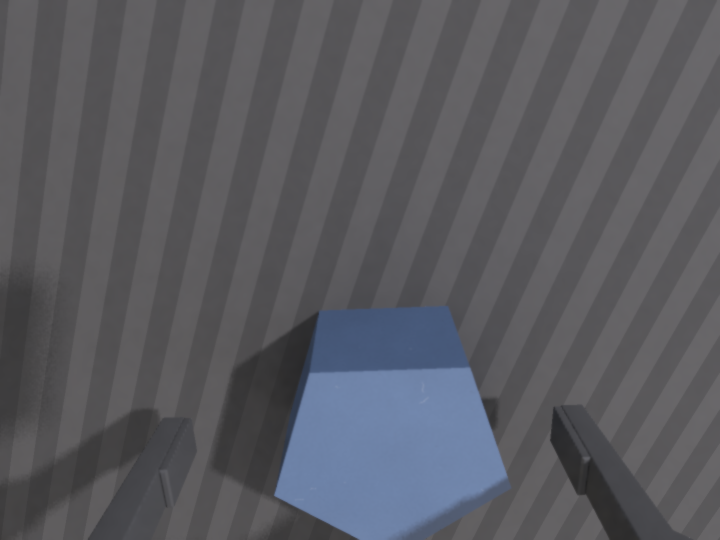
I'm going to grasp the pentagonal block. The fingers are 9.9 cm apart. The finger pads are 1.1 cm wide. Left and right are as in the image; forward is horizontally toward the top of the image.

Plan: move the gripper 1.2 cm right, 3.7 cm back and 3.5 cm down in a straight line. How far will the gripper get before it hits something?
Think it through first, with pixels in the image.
Path of the gripper's tip: (372, 428) to (402, 454)
Height above the table: 2.4 cm to -1.1 cm
After 3.7 cm, a finger hits the table at (550, 431).
Answer: About 3.7 cm
